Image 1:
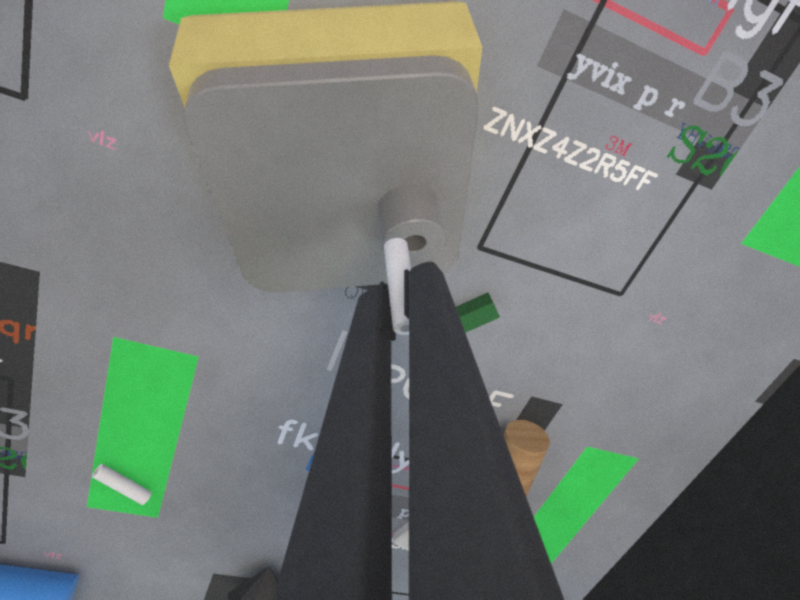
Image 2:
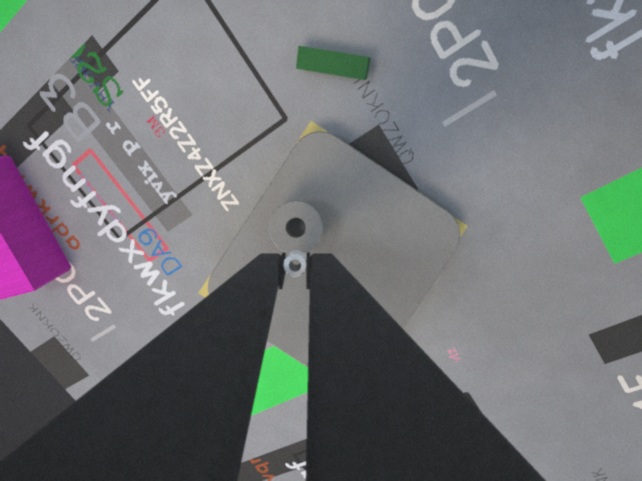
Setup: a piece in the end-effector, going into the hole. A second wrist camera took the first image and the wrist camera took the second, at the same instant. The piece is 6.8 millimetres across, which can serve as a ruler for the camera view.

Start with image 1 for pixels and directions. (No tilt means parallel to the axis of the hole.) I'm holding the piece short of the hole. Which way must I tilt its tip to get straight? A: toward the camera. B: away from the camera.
B

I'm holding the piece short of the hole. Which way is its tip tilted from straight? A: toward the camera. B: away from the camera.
A

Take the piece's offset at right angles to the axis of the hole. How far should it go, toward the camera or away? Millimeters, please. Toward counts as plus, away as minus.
-9.8 mm

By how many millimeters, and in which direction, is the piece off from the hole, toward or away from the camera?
9.8 mm toward the camera

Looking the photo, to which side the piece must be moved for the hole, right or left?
Right

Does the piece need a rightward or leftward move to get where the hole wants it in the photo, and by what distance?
Rightward, 5.6 mm

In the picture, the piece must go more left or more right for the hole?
More right
